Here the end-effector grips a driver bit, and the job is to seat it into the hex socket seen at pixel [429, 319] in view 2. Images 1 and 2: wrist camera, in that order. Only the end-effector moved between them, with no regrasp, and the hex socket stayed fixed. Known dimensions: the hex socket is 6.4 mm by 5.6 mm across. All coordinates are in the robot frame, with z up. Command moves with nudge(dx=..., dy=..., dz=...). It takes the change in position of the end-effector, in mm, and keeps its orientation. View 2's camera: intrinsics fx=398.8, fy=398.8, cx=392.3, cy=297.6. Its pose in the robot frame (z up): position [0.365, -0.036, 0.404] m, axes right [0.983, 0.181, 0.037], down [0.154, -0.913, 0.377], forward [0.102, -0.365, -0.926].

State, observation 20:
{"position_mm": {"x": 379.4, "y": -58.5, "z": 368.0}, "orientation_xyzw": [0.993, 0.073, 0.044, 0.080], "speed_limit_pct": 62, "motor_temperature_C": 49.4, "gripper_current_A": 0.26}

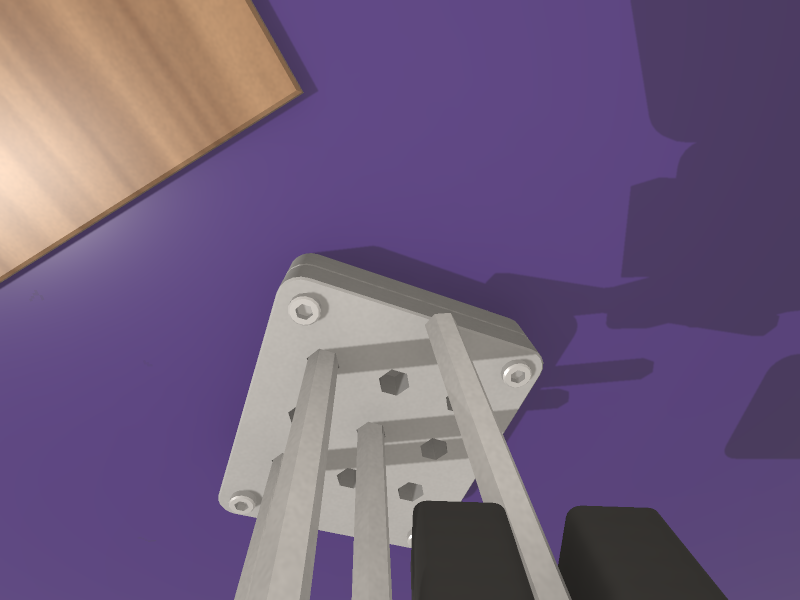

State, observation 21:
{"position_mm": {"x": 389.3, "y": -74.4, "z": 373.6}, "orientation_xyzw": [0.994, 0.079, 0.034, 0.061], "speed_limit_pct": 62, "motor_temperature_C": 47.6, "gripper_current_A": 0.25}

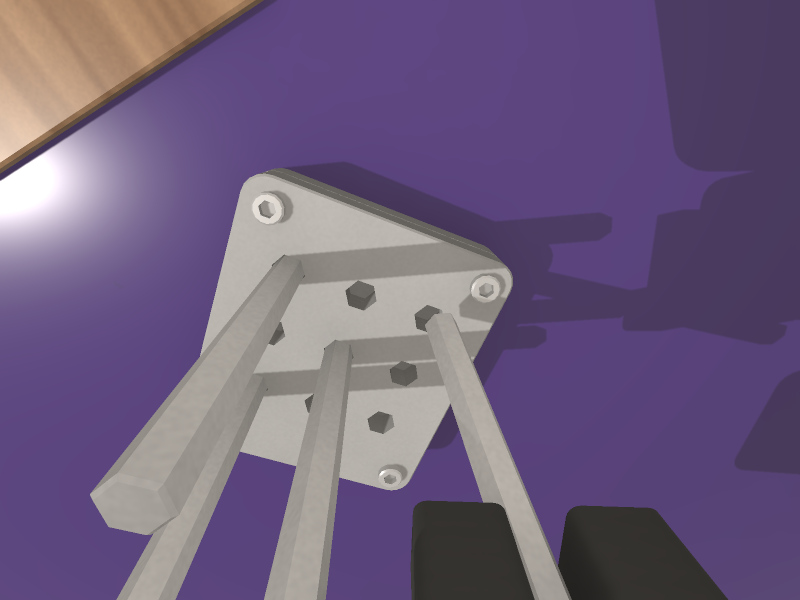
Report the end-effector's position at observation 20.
{"x": 379.4, "y": -58.5, "z": 368.0}
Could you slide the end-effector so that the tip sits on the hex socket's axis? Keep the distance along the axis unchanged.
nudge(dx=-0.5, dy=-2.8, dz=0.0)
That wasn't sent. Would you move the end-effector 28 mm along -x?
nudge(dx=-28.0, dy=0.0, dz=0.0)
